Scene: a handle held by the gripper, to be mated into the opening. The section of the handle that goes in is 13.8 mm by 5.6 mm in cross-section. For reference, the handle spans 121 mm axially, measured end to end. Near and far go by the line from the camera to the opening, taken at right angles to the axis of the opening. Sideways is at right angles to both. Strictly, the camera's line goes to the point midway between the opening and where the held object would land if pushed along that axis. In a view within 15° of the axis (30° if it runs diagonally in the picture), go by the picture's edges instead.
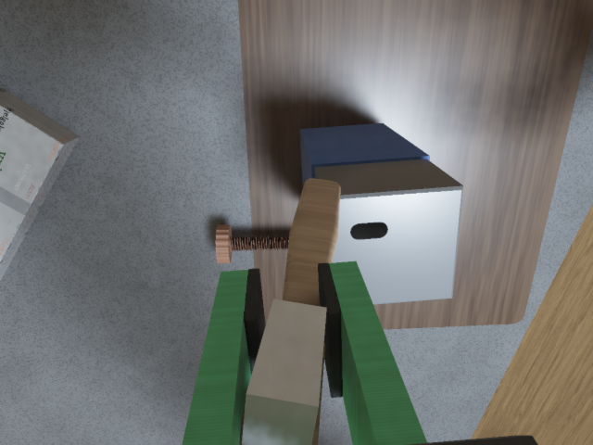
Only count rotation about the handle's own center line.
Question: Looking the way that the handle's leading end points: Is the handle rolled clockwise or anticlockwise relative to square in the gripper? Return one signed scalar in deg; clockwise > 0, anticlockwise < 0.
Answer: +10
